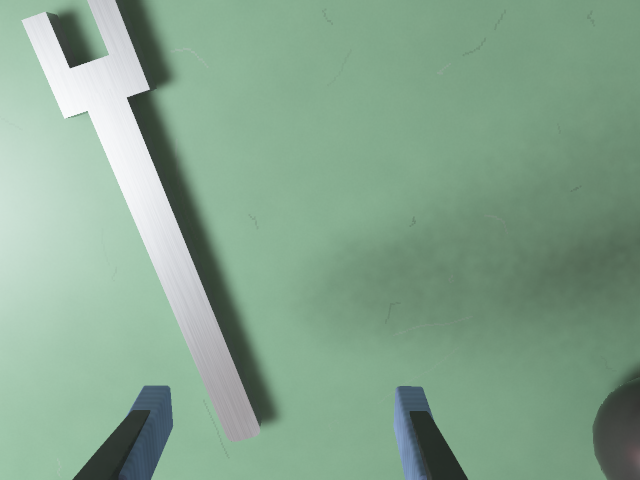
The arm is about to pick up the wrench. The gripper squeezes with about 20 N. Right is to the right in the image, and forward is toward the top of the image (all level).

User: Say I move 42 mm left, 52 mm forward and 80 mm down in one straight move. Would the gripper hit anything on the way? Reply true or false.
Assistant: true

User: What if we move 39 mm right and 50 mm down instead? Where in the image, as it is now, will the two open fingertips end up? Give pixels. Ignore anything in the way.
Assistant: [299, 336] and [472, 337]

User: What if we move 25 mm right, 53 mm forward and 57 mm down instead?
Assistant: [264, 203] and [443, 204]

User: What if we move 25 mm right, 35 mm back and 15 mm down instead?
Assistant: [258, 469] and [453, 470]

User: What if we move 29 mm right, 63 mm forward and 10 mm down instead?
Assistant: [261, 203] and [493, 204]

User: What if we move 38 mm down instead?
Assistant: [196, 350] and [380, 351]

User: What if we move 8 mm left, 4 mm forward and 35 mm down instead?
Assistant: [173, 345] and [359, 346]

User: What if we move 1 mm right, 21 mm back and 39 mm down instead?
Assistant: [203, 398] and [380, 399]

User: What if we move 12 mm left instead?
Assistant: [133, 406] and [355, 407]
